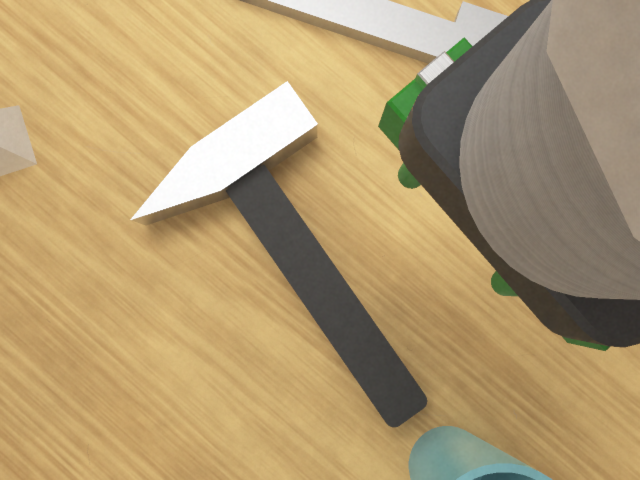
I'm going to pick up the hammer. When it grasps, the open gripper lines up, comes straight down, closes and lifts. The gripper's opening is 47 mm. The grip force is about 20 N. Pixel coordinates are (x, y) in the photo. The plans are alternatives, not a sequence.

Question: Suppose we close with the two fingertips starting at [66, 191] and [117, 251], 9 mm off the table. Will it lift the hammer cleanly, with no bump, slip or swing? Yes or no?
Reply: No

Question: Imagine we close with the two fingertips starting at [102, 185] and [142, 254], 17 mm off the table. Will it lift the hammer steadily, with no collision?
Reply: No

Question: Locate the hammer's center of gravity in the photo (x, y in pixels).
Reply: [245, 167]
